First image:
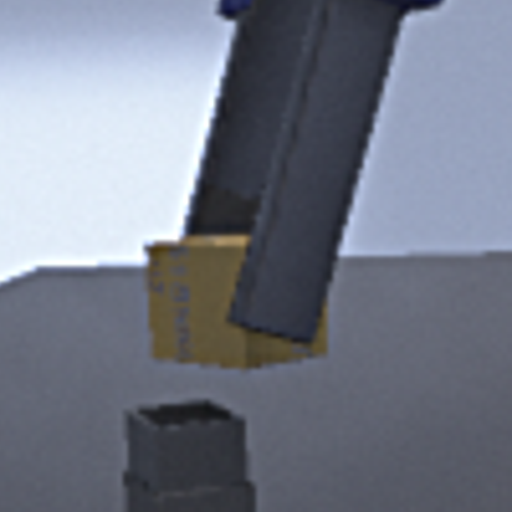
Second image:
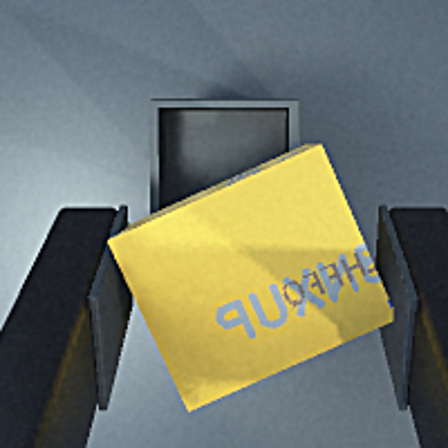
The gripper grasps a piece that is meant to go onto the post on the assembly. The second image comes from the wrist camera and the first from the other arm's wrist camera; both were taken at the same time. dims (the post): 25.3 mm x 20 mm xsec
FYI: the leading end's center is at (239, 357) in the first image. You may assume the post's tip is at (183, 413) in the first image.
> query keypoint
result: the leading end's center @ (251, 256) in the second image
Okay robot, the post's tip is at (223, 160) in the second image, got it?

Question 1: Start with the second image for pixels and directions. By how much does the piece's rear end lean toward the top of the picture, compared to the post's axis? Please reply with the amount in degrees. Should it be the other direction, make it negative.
0

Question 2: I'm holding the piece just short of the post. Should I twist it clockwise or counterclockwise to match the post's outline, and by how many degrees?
Clockwise, 24 degrees.

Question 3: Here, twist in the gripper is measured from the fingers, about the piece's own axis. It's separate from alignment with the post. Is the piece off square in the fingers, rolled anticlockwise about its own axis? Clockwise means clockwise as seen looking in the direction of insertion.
Yes

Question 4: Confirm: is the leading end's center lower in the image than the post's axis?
Yes

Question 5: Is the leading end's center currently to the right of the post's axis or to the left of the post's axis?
Right

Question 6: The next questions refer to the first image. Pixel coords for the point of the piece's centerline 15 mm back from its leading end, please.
(236, 290)

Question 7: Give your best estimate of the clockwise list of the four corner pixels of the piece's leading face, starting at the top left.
(151, 359), (233, 344), (328, 354), (246, 370)

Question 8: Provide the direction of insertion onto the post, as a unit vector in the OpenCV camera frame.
[0.04, 0.97, 0.24]

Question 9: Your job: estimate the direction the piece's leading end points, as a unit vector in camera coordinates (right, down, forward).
[0.04, 0.97, 0.23]

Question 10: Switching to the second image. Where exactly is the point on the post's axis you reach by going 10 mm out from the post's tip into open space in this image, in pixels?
(221, 161)

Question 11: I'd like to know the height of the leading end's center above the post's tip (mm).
10.4 mm

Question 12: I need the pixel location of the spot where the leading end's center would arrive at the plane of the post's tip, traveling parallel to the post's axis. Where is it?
(251, 249)

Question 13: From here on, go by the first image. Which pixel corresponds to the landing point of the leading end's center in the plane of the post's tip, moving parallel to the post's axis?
(241, 402)
